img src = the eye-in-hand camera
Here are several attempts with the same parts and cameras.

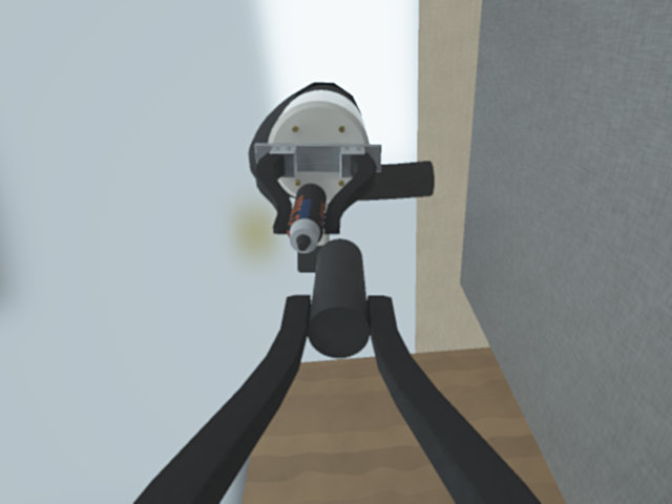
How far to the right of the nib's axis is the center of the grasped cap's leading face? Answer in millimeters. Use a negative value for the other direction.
16.1
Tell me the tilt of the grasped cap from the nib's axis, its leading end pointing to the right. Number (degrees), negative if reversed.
1
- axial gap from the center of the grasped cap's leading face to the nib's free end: 8.0 mm

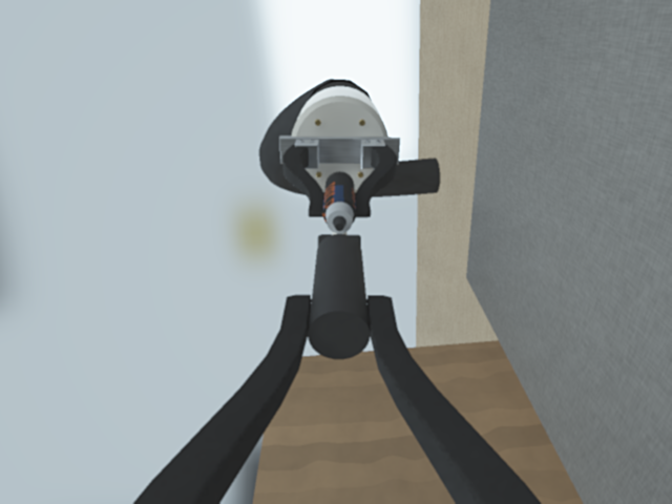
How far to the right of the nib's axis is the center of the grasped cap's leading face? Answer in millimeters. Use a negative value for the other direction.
0.0
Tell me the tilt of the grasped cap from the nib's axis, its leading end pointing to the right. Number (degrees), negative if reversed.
0
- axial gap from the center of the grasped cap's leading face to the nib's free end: 25.5 mm

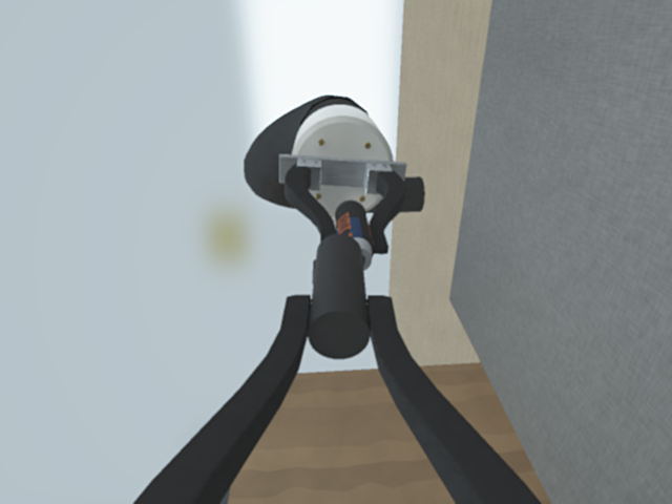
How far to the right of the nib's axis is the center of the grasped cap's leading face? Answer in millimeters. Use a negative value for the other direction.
-7.4
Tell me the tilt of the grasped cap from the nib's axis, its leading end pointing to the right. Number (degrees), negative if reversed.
2
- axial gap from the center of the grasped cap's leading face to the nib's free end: 1.2 mm

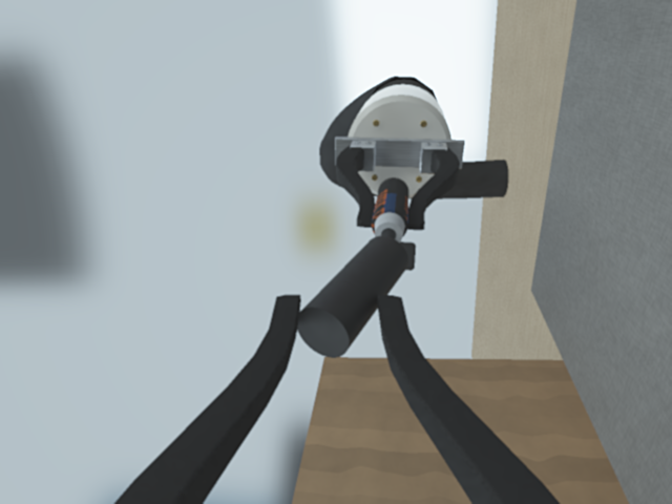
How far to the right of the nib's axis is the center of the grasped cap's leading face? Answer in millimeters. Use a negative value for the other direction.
0.1
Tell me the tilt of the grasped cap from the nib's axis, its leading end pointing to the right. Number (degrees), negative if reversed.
19
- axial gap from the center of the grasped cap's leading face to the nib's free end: 12.3 mm
